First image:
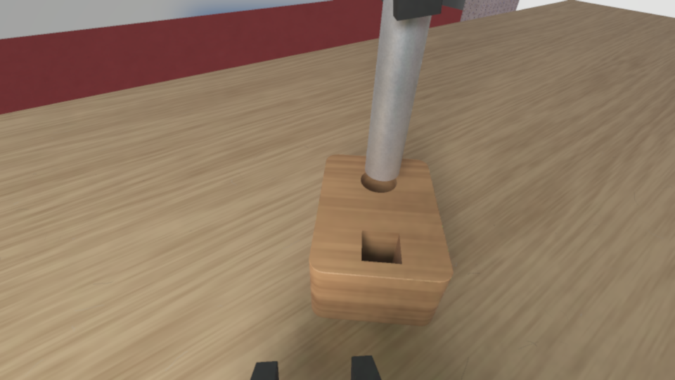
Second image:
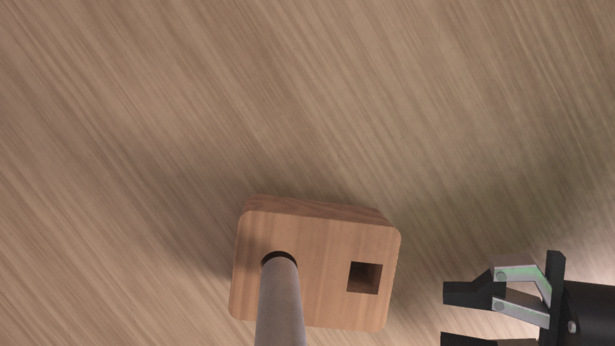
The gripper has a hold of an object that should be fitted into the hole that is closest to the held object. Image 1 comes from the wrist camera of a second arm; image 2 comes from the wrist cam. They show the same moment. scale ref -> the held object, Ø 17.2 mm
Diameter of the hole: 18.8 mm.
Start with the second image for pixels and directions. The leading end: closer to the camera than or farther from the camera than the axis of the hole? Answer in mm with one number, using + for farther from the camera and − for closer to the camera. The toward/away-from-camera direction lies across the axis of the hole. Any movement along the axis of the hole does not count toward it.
-0.8
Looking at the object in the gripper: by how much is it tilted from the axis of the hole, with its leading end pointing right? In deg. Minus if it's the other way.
-1.1
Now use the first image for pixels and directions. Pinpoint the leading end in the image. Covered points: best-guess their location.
(382,170)
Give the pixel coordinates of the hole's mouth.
(378,180)
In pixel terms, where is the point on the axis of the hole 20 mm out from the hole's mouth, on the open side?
(383,148)
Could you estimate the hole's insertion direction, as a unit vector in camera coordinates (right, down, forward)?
[-0.03, 0.75, 0.66]
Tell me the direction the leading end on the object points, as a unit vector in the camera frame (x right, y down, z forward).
[-0.03, 0.74, 0.67]
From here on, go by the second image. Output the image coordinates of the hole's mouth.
(278,268)
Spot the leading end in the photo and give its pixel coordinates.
(279,274)
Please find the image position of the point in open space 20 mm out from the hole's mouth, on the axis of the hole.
(277,288)
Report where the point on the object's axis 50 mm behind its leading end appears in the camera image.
(280,338)
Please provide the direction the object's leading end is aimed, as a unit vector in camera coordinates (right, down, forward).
[-0.08, -0.16, 0.98]
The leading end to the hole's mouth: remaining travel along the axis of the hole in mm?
7.5 mm
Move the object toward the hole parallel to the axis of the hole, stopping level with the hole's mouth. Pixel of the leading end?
(279,267)
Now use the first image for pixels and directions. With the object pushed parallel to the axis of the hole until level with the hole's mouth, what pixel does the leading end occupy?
(380,181)
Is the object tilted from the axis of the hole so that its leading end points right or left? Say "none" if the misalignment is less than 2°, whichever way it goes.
none
